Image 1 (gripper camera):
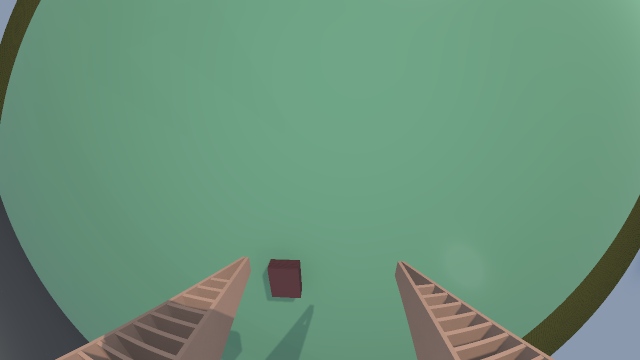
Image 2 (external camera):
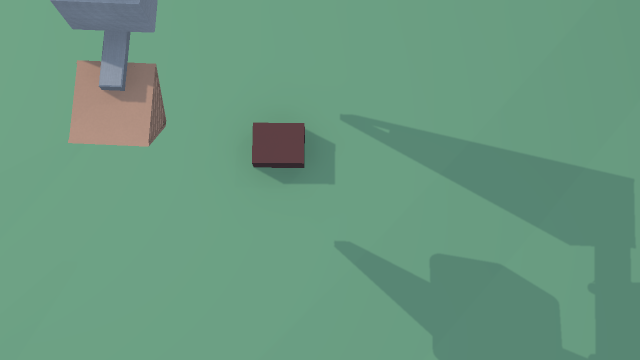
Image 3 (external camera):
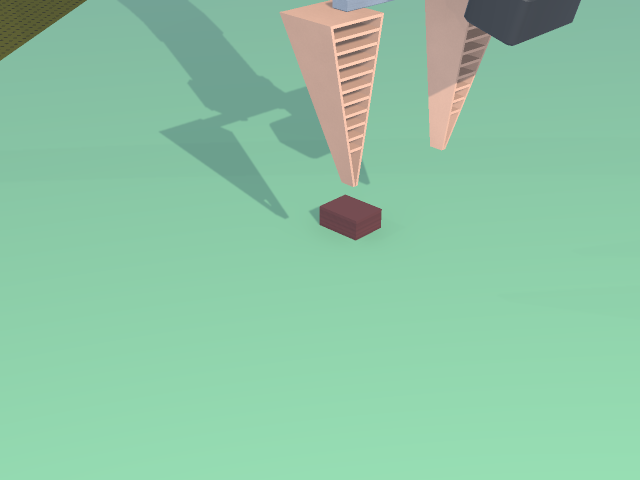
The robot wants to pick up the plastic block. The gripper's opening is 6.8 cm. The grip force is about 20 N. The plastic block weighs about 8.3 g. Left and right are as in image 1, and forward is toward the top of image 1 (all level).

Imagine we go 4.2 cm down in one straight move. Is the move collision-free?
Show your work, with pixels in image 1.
Path of the gripper's tip: [323, 269] to [324, 228]
Height above the table: 6.9 cm to 2.7 cm
Nothing is in the way.
Answer: Yes
